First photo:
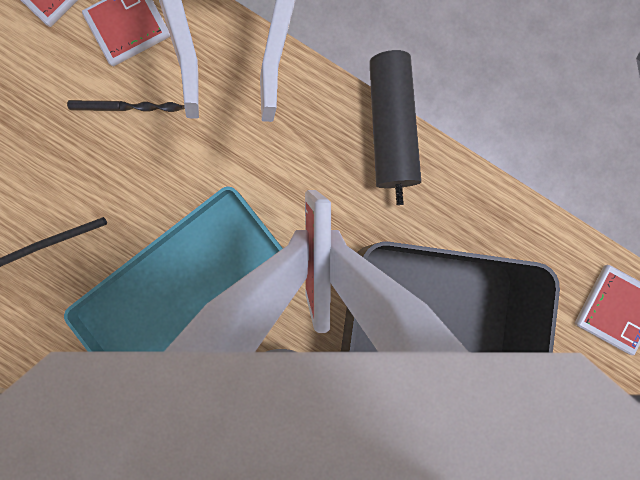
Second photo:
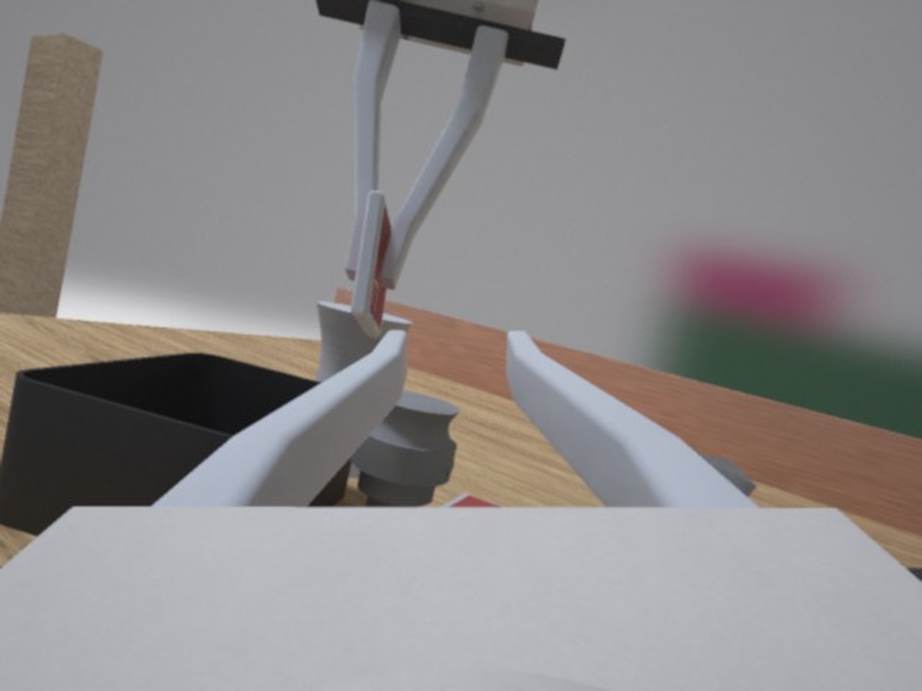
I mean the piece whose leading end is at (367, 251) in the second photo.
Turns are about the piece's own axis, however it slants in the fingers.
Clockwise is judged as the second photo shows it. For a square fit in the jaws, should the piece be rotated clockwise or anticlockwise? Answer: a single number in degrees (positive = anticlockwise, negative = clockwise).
-6
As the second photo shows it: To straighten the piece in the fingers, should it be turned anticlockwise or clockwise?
Clockwise
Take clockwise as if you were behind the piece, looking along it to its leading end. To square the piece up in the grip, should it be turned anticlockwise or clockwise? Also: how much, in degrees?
Anticlockwise, 6°
